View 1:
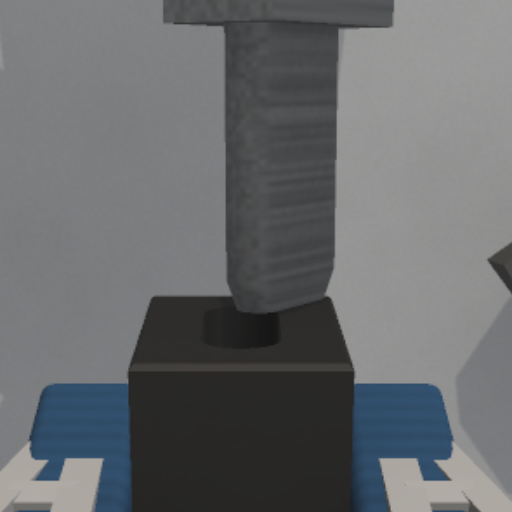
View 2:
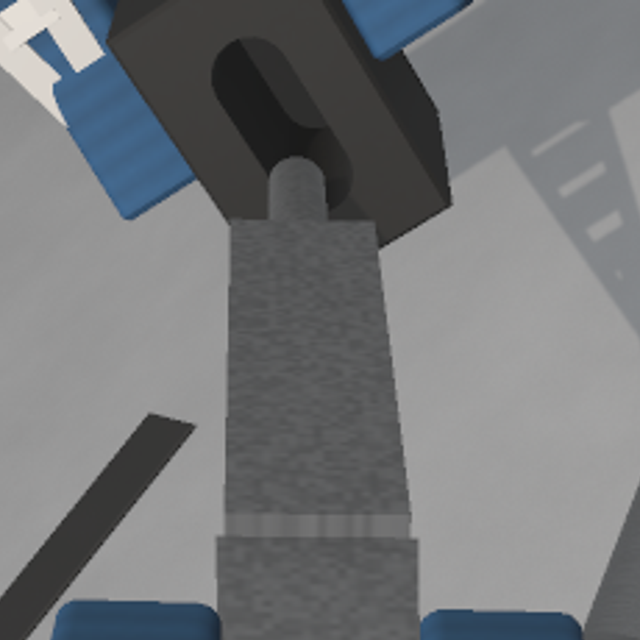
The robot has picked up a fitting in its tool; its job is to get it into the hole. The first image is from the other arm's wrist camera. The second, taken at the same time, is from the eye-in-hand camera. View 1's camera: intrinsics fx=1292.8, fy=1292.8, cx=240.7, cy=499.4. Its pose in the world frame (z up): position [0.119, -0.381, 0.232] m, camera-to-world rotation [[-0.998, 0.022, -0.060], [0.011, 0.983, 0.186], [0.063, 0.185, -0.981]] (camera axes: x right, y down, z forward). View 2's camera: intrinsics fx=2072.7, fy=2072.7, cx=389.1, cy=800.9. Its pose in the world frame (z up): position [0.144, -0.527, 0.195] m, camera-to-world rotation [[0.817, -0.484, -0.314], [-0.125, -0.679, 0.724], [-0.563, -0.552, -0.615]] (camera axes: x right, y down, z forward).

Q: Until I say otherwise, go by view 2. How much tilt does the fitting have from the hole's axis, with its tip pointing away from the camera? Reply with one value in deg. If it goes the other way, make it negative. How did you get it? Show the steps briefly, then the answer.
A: Tip at [295, 227]
50 mm back along its center line: [309, 548]
If it were straight, that would be at [286, 523]
The difference has a component of 24.7 px away from the camera
At about 15.08 px/mm, that's 24.7 / 15.08 = 1.6 mm
Its back end leans asin(1.6 / 50) = 2° that way, so its tip points towards the camera
=> -2

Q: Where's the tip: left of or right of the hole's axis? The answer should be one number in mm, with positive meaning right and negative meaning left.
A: +1.2

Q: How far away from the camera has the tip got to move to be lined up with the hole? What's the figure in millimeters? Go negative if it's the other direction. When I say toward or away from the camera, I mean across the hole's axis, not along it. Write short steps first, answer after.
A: View 2: tip at [295, 227], hole at [283, 127]
View 1: tip at [281, 303], hole at [241, 326]
Let g be the gap along the axis, d the offset away from view 2's camera, and s the offset to the right in view 2
s ≈ 1.2 mm
In view 2 it looks 7.3 mm out along the axis: 0.29 g + 0.96 d - 0.01 s = 7.3
In view 1 it looks 1.9 mm out along the axis: 0.98 g + 0.18 d + 0.13 s = 1.9
Solving: g = 0.4 mm, d = 7.5 mm
=> -7.5

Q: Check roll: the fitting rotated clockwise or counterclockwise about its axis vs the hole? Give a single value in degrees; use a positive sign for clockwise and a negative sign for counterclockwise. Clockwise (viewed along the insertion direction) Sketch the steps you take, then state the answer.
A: Across its tip, its midline runs from [273, 226] to [317, 227]
Matched to the hole, that would run from [276, 238] to [313, 215]
So it's rolled about 34° clockwise
=> +34
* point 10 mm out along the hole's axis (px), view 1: [241, 196]
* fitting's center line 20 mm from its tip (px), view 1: [283, 49]
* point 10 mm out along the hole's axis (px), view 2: [281, 170]
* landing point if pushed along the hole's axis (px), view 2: [295, 225]
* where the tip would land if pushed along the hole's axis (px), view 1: [281, 307]

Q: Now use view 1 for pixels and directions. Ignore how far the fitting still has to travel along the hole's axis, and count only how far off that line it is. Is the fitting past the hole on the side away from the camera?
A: Yes

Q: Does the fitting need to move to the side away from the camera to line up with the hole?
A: No

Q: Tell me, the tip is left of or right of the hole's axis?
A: right

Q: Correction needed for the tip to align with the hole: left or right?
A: left

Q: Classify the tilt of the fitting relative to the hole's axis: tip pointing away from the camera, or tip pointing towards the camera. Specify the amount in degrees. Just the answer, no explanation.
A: towards, 2°
